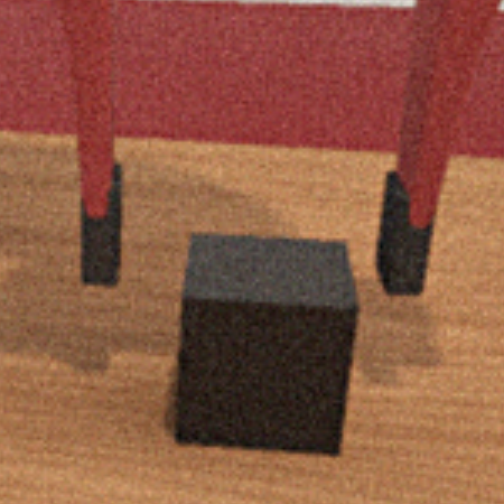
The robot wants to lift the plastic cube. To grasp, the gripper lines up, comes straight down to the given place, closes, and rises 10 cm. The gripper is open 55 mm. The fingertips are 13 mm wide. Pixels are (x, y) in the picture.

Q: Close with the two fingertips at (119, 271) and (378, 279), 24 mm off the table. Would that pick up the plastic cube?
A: Yes
